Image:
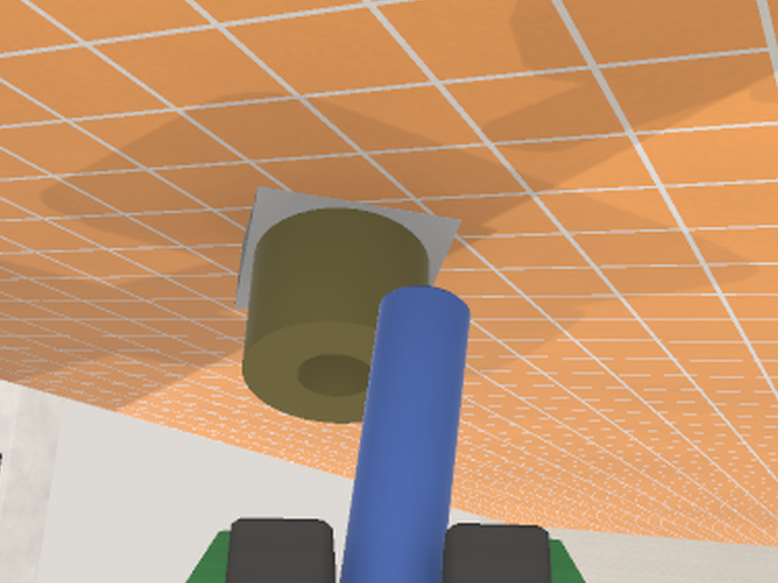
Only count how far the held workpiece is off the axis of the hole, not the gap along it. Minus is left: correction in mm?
-8.8 mm

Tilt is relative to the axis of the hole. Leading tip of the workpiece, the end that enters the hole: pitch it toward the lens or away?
Away

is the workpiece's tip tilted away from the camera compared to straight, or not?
no

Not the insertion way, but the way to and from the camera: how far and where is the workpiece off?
21.6 mm too close to the camera

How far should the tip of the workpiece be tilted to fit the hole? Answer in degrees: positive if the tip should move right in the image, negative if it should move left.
-5.7°

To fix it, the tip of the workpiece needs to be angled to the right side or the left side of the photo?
It needs to be angled to the left side.
